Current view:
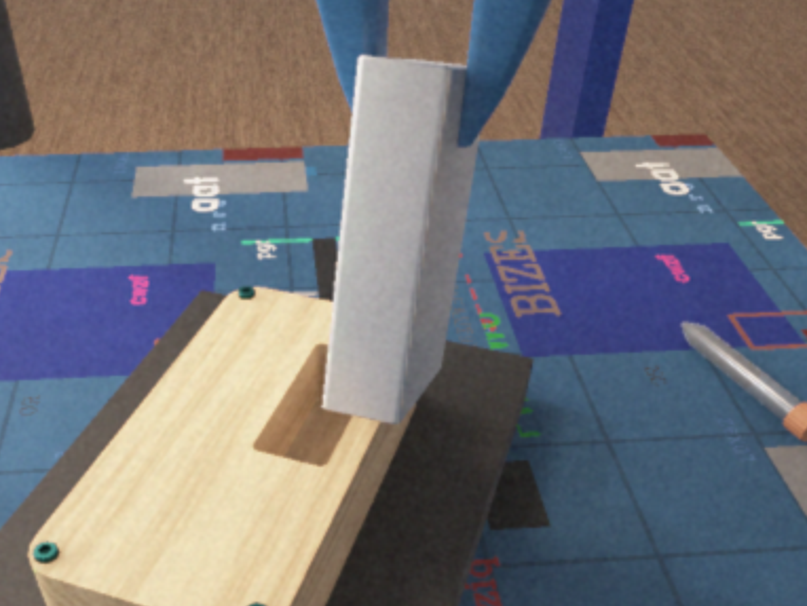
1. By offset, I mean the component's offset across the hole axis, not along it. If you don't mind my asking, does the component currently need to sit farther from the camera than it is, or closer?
farther

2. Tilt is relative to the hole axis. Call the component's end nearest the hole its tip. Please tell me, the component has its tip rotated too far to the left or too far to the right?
Too far to the left.

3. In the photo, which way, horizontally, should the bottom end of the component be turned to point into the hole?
Right

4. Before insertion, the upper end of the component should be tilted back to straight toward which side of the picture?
Left

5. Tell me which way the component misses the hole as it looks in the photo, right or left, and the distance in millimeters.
Right, 17.4 millimeters

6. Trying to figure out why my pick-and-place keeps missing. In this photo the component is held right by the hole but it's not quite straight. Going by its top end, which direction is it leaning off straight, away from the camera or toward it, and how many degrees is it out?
Away from the camera, 18°

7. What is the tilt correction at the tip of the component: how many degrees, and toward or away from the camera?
18° away from the camera
